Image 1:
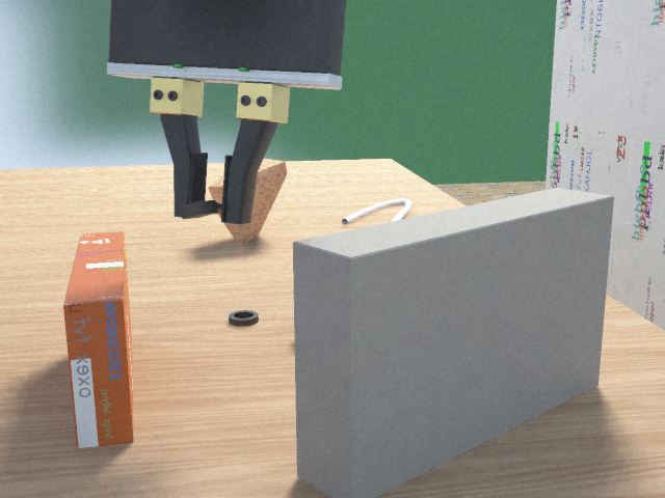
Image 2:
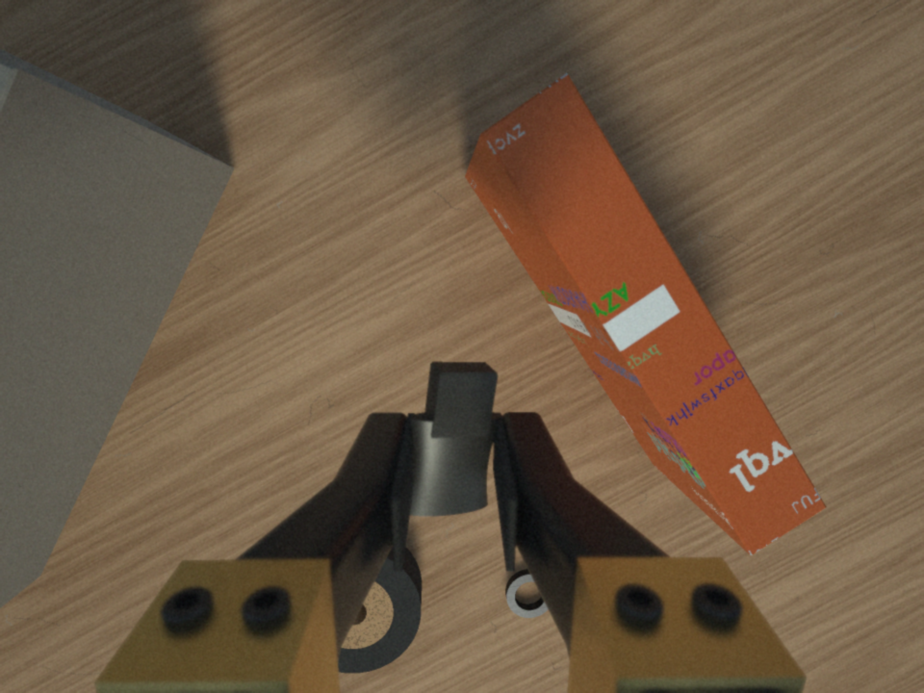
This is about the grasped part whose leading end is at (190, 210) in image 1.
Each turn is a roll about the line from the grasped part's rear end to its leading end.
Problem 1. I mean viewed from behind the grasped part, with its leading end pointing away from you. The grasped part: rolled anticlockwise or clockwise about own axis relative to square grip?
Clockwise

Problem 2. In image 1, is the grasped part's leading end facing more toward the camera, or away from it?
Toward

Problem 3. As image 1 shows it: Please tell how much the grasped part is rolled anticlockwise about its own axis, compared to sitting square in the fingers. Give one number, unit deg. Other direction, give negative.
19
